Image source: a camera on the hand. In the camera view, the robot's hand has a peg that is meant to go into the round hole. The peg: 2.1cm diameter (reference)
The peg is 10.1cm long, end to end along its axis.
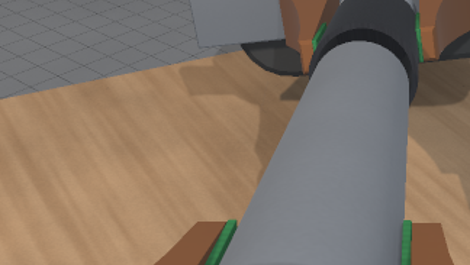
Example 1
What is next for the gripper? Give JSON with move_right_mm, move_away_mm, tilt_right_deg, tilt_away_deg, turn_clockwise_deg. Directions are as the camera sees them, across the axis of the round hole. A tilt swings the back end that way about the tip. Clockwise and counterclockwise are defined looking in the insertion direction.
{"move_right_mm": 0.0, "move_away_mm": 0.0, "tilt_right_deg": 0, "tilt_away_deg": 0, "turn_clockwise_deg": 0}
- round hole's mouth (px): (363, 76)
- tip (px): (360, 88)
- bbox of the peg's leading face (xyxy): [311, 41, 409, 134]
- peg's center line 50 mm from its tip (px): (337, 178)
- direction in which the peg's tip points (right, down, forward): [0.01, -0.30, 0.95]
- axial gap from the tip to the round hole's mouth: 10 mm
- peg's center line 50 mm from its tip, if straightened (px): (337, 178)
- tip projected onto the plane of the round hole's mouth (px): (363, 76)
